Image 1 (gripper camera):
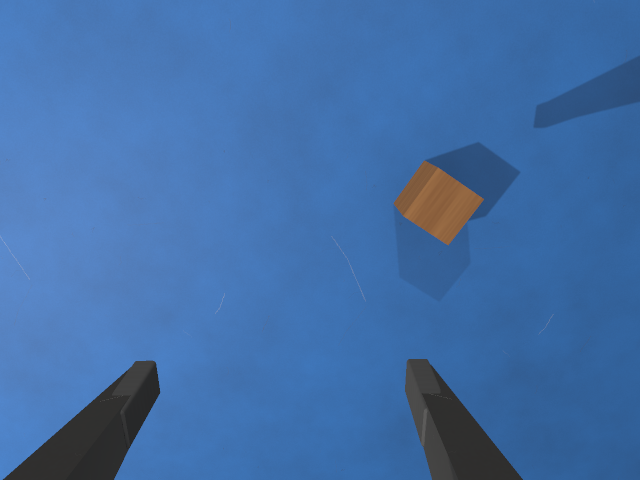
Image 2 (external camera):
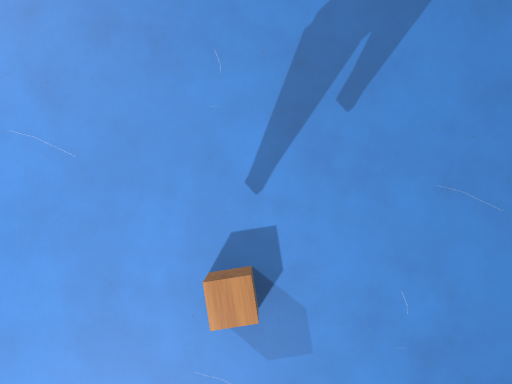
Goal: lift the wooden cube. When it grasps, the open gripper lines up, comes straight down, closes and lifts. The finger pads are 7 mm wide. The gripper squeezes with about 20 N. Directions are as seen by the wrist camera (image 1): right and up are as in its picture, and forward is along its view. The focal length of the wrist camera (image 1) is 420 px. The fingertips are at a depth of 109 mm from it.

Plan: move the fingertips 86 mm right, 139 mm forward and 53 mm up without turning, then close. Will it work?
Yes.

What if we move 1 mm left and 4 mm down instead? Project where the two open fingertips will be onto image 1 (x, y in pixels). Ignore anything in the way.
[153, 393] and [401, 391]

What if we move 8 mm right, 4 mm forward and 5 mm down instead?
[192, 390] and [431, 388]

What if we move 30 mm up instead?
[158, 262] and [405, 261]
